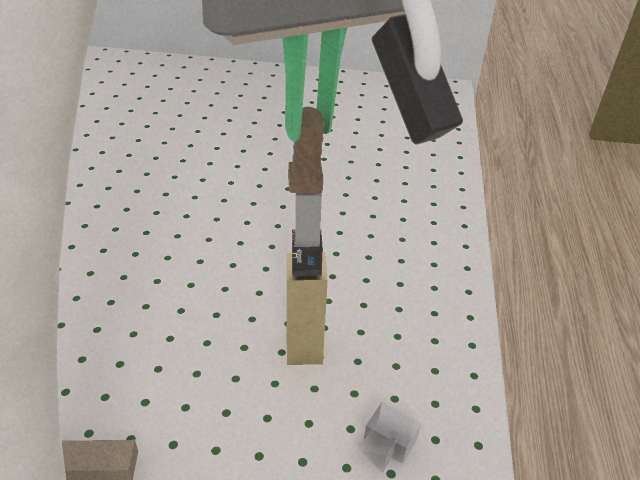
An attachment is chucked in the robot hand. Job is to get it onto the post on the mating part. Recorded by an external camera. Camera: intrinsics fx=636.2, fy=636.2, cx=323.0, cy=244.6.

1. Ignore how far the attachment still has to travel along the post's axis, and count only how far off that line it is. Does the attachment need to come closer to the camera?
No.
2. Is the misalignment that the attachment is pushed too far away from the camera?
No
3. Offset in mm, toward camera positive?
3.8 mm
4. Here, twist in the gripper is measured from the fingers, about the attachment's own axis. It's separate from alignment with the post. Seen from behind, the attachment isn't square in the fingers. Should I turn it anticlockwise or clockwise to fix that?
anticlockwise
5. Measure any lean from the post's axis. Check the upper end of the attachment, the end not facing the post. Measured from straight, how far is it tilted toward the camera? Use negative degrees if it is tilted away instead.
-2°
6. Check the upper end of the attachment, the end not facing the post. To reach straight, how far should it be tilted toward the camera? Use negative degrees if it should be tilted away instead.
2°
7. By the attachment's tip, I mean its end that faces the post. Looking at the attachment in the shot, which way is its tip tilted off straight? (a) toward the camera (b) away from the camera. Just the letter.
a
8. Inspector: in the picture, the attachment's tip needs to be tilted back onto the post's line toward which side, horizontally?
Right
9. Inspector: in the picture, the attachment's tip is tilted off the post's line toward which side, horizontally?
Left
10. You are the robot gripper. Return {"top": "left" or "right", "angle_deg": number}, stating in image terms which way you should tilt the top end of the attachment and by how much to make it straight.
{"top": "left", "angle_deg": 3}
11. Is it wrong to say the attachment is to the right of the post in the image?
Yes
